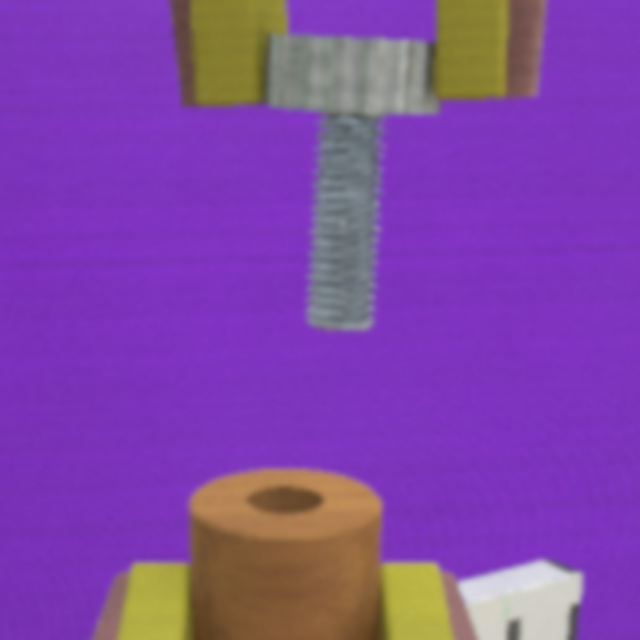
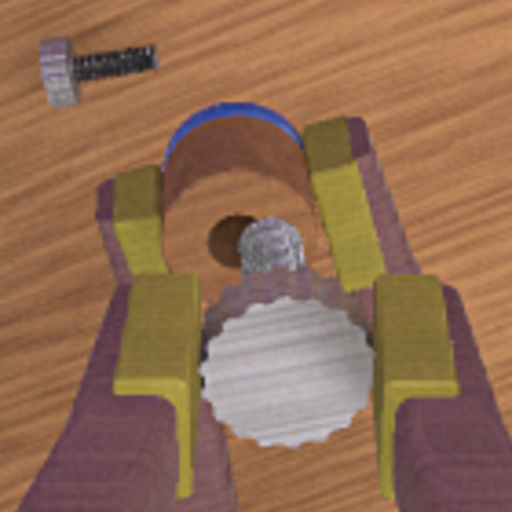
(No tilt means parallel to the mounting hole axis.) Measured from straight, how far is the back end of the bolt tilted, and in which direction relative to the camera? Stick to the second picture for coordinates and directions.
3°, toward the camera
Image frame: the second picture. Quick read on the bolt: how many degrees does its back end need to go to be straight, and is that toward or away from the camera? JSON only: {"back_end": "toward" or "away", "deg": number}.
{"back_end": "away", "deg": 3}
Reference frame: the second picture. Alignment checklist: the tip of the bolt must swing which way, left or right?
right
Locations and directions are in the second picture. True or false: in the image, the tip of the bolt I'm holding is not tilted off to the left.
False
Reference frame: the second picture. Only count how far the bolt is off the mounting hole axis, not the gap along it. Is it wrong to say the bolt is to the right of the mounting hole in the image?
No
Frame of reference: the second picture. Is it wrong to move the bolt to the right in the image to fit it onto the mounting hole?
Yes
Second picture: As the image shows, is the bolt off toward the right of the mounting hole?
Yes
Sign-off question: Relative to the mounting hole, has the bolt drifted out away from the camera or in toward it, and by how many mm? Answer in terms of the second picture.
In toward the camera, 10.2 mm
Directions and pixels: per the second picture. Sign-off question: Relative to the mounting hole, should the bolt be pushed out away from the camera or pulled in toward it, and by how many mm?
Out away from the camera, 10.2 mm
